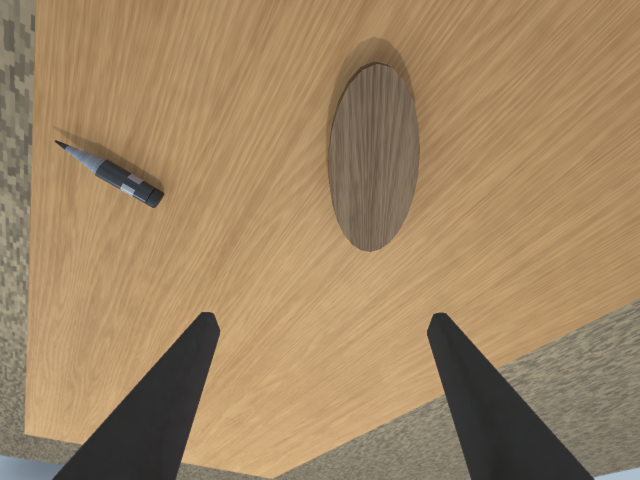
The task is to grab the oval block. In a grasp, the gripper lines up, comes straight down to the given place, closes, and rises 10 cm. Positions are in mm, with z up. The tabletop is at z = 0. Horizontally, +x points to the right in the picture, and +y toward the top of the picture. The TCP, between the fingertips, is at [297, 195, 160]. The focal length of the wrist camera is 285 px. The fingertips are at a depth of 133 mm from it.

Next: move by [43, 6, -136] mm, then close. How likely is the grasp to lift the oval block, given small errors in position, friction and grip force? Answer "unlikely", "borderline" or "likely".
unlikely
